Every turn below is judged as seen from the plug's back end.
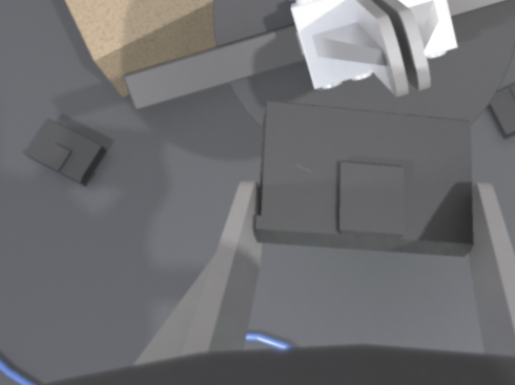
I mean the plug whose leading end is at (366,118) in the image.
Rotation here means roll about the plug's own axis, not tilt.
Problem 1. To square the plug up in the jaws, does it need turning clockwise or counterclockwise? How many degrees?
counterclockwise, 12 degrees

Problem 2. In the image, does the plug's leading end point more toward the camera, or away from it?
away
